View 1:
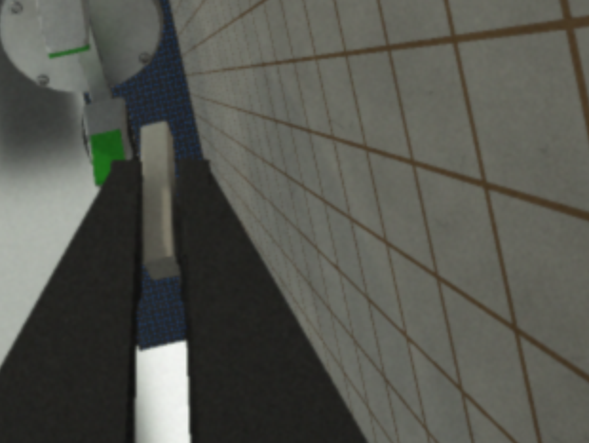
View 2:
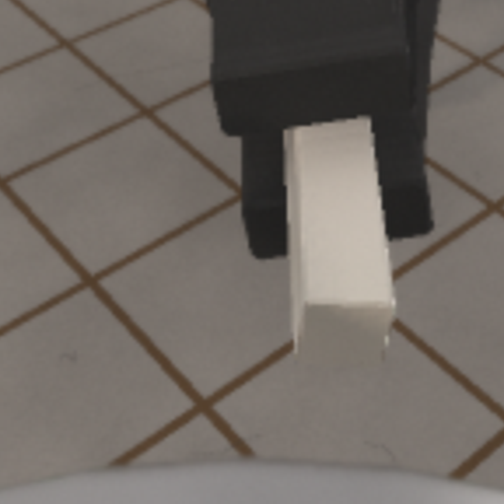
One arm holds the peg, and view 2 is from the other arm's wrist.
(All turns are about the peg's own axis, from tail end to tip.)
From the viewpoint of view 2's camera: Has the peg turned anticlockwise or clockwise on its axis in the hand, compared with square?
Clockwise

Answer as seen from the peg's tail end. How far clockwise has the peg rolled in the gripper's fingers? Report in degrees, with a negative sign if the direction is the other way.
-16

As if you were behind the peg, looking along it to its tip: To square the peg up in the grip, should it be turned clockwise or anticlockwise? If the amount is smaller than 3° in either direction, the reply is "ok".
Clockwise

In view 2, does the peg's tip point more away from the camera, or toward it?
Toward

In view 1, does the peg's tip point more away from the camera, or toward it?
Away

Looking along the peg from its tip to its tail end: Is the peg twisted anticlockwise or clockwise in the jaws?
Clockwise
